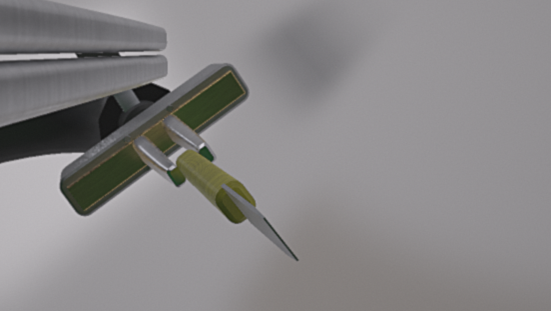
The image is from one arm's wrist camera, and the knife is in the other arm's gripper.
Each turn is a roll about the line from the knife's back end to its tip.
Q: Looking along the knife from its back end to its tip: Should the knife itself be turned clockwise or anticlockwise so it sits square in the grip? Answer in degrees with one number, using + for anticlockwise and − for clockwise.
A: 4

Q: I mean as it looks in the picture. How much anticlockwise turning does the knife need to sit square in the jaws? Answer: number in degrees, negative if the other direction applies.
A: -4

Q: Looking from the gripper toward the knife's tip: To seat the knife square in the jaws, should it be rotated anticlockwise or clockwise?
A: Anticlockwise
